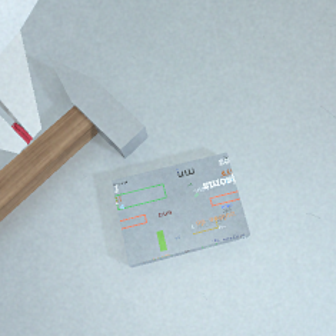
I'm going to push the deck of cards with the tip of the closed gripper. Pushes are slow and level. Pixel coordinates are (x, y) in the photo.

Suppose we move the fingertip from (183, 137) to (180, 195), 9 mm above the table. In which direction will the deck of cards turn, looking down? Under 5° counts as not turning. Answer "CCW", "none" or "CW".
none
